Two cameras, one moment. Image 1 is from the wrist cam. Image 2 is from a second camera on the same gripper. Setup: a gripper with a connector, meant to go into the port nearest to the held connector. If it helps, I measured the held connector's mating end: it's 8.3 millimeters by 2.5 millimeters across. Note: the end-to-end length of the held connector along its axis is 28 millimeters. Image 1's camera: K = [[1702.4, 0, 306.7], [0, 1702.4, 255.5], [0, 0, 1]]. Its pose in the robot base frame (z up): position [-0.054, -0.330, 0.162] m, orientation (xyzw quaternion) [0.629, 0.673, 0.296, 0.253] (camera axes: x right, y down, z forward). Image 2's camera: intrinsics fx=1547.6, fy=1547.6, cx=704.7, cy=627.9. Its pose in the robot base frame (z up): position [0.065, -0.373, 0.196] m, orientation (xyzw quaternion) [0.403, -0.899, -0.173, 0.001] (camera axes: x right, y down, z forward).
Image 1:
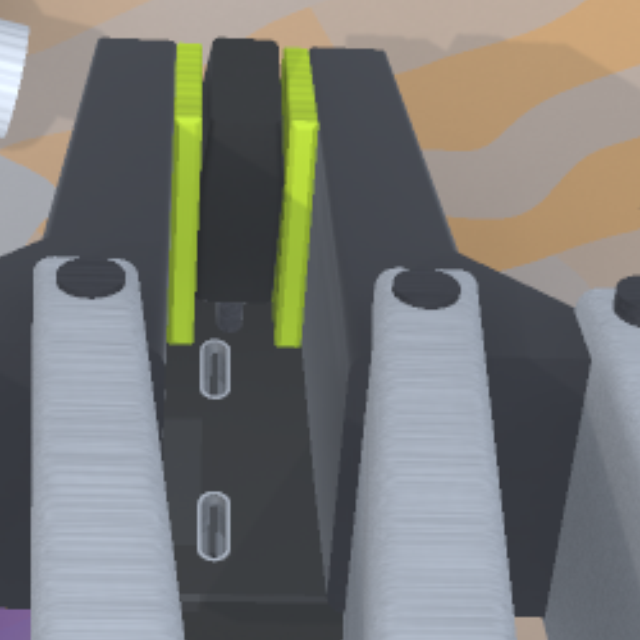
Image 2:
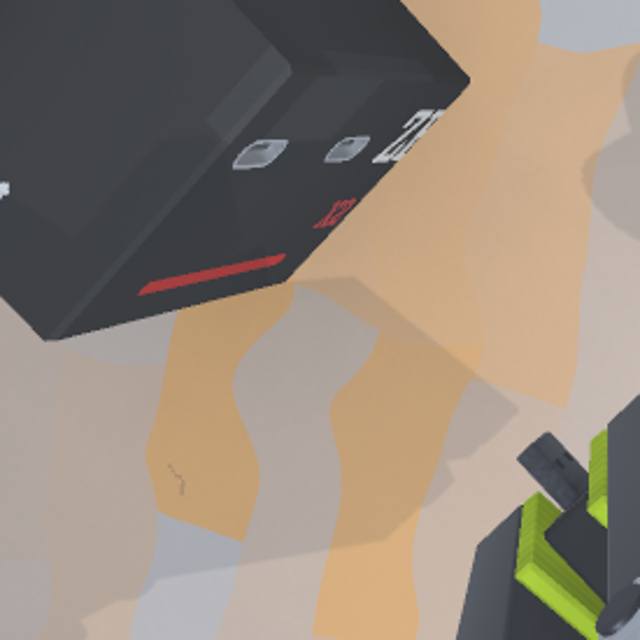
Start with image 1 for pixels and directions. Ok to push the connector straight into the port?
Yes. It's lined up and straight, so slide it straight in.
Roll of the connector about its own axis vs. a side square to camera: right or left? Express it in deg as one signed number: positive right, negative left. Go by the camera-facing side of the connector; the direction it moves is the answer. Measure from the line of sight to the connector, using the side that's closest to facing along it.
3
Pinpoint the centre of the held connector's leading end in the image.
(229, 302)
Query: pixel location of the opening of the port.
(213, 525)
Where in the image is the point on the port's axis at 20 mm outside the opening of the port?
(221, 414)
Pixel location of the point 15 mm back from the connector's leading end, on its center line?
(237, 191)
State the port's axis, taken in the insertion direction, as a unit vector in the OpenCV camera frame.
[-0.08, 0.70, 0.71]
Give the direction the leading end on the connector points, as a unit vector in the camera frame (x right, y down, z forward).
[-0.08, 0.70, 0.71]
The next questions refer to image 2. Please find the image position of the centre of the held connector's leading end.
(532, 443)
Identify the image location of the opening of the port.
(260, 153)
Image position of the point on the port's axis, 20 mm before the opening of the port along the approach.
(408, 312)
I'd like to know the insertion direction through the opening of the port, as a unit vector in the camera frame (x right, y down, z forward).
[-0.68, -0.72, -0.14]
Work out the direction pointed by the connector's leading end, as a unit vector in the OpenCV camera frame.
[-0.67, -0.73, -0.14]
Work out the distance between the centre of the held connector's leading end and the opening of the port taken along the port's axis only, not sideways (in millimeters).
37.3
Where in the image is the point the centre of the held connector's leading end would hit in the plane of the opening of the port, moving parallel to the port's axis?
(261, 153)
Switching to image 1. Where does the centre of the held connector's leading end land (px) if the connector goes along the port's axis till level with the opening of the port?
(213, 525)
